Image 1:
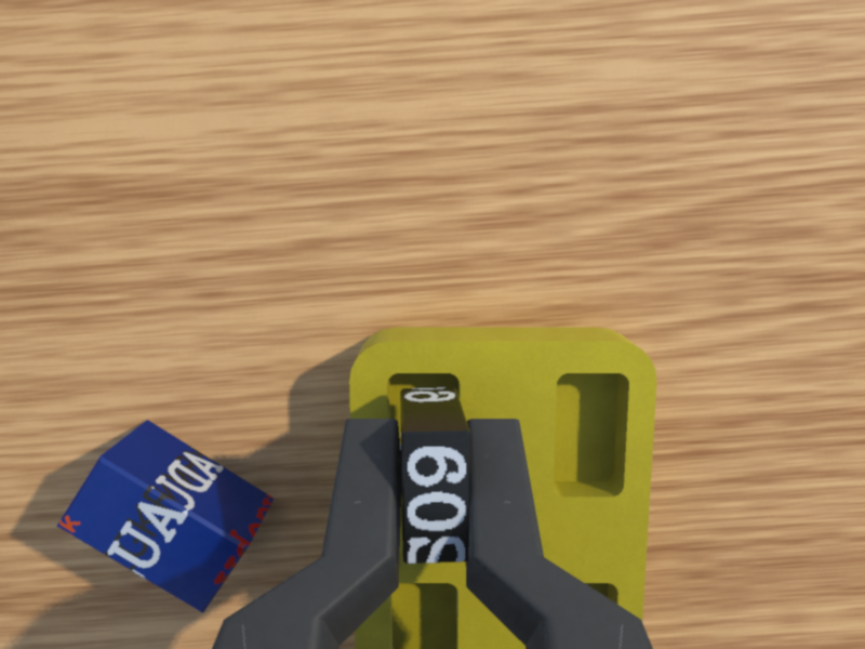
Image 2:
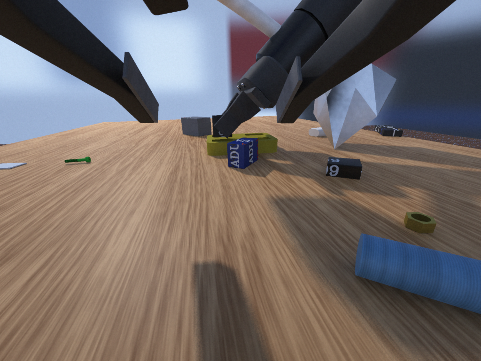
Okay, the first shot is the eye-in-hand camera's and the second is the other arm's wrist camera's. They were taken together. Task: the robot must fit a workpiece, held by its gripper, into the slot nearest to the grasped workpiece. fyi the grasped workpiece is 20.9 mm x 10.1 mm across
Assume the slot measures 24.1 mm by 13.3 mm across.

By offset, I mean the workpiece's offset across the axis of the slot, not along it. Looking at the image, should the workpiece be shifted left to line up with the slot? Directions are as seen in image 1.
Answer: Yes
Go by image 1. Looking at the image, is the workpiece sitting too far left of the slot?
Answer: No
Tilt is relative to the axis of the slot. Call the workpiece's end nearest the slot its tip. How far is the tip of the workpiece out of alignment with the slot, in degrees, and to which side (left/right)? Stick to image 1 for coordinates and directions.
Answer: 3 degrees, left
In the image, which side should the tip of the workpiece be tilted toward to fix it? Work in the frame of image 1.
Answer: Right
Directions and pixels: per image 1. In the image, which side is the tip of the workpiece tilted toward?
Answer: Left
